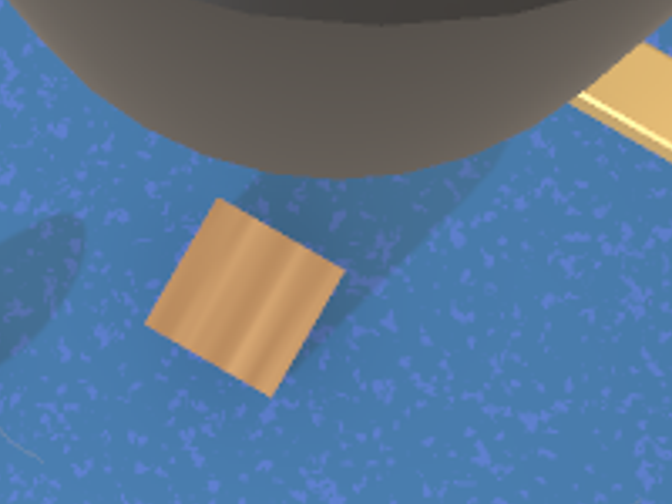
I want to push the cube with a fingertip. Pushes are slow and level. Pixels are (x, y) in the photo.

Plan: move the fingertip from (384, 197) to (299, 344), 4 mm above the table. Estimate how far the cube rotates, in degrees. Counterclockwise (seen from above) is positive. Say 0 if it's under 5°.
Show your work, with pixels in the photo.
In the photo, it goes mostly down.
The center of mass is at (247, 299).
The push's line passes right of the center of mass.
Pushing down, right of the center of mass, turns it clockwise.
Answer: -43
